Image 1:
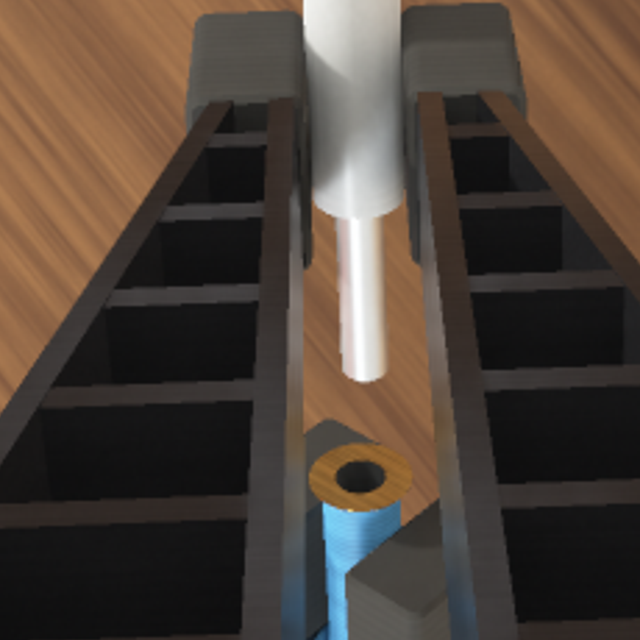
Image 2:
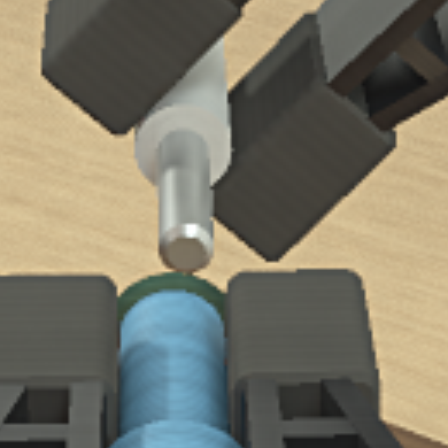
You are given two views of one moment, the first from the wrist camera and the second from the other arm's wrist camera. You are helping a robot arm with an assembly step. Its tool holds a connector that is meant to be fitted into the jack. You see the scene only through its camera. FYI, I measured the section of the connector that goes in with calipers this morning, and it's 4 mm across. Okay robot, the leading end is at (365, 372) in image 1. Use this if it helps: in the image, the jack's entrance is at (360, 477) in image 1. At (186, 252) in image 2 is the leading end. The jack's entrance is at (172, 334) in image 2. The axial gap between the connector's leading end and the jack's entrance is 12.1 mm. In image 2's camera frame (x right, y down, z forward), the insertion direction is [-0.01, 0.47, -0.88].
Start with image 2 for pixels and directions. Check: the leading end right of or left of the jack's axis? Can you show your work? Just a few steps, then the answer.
Leading end at (186, 252), jack at (172, 334)
Gap along the axis ≈ 12.1 mm
Pushed straight in, it lands at (189, 333)
Its miss has a component of 16.9 px right
Scale that way ≈ 14.99 px/mm
Offset = 16.9 / 14.99 = 1.1 mm
=> Right
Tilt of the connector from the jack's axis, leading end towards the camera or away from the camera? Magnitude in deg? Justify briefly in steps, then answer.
Leading end at (186, 252)
30 mm back along its center line: (180, 89)
If it were straight, that would be at (180, 89)
The difference has a component of 0.0 px towards the camera
At about 11.36 px/mm, that's 0.0 / 11.36 = 0.0 mm
Its back end leans asin(0.0 / 30) = 0° that way
=> 0°
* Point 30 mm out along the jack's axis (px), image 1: (348, 190)
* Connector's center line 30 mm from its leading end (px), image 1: (353, 64)
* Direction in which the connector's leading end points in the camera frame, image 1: [0.03, 0.88, 0.47]
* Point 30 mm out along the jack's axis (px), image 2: (168, 151)
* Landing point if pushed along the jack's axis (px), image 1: (369, 482)
